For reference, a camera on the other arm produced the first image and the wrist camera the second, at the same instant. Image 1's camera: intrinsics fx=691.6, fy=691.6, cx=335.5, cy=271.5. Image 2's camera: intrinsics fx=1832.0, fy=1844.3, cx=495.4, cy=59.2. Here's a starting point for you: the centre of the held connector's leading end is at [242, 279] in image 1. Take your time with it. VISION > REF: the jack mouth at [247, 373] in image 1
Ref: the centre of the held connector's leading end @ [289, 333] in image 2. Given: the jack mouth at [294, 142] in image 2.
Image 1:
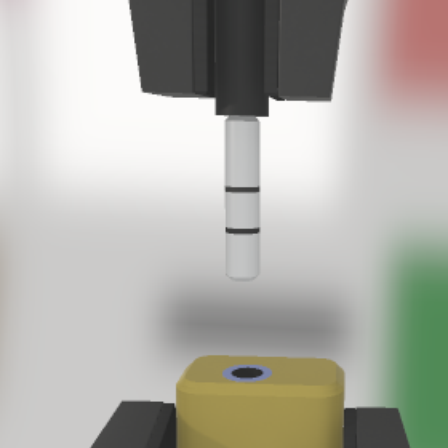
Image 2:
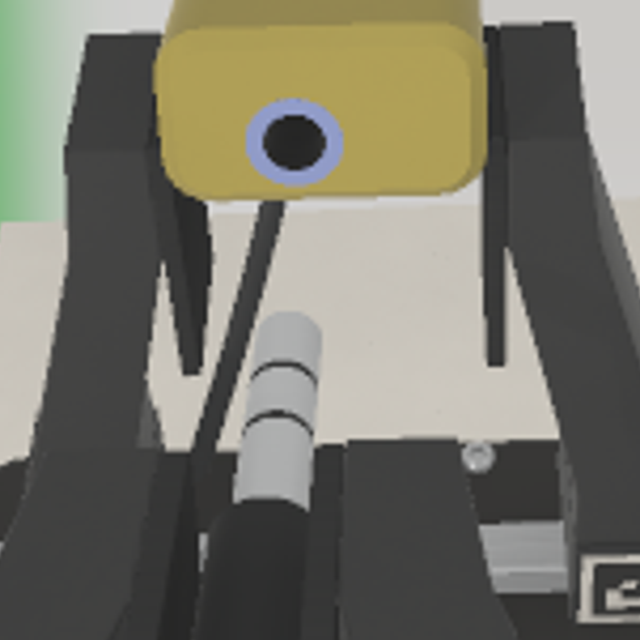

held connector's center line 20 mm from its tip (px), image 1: [242, 172]
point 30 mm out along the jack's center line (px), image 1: [247, 229]
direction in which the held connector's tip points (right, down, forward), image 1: [-0.02, 0.98, 0.20]
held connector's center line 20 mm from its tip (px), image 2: [275, 465]
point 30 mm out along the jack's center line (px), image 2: [275, 300]
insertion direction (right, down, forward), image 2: [-0.04, -0.43, 0.90]
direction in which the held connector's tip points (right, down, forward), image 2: [-0.04, -0.43, 0.90]
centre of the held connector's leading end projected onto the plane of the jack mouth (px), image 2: [301, 216]
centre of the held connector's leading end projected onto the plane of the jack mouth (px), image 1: [242, 388]
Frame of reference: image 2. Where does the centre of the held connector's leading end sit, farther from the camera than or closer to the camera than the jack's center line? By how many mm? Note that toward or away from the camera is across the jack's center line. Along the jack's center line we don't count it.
8.8 mm farther
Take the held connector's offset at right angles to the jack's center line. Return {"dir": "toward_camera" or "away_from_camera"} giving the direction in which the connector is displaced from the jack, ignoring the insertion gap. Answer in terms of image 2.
{"dir": "away_from_camera"}
